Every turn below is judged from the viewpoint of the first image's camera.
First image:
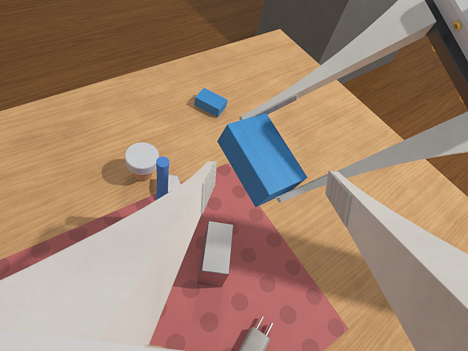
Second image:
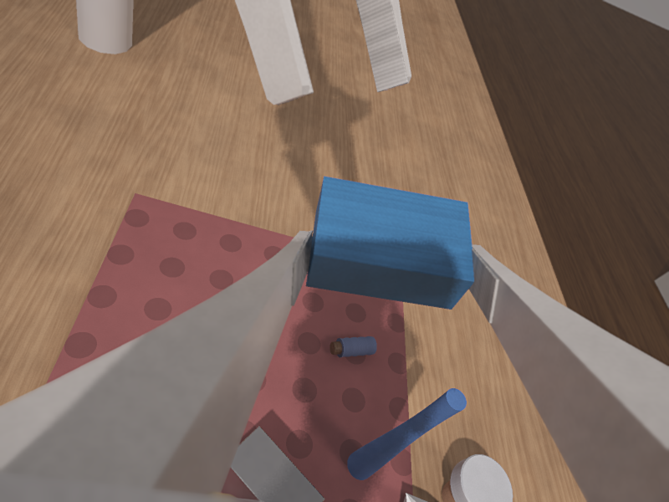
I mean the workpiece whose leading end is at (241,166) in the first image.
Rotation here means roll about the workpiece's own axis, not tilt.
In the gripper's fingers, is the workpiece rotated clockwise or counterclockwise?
Counterclockwise

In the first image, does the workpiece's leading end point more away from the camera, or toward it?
Toward
